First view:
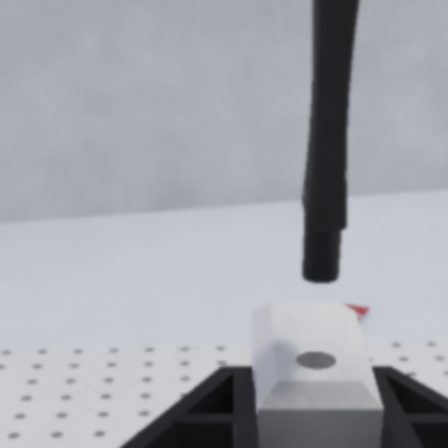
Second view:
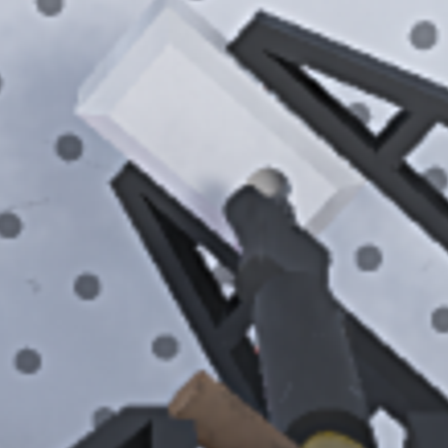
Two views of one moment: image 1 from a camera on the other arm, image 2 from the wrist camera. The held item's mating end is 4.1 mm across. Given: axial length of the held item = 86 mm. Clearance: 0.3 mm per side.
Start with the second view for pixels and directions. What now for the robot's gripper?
It's lined up and straight, so guide it straight in.
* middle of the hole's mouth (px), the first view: (316, 360)
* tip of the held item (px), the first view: (320, 277)
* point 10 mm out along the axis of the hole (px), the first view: (320, 278)
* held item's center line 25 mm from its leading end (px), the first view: (333, 33)
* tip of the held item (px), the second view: (273, 215)
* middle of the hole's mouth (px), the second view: (267, 190)
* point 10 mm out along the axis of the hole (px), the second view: (273, 215)
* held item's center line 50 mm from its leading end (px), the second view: (312, 388)
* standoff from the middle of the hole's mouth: 10.1 mm
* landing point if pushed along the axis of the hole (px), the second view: (267, 190)
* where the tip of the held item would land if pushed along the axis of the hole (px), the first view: (316, 360)

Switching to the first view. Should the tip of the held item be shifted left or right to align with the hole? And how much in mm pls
0.0 mm

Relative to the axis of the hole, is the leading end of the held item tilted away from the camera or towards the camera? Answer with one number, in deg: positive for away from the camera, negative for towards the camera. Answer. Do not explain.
0.1
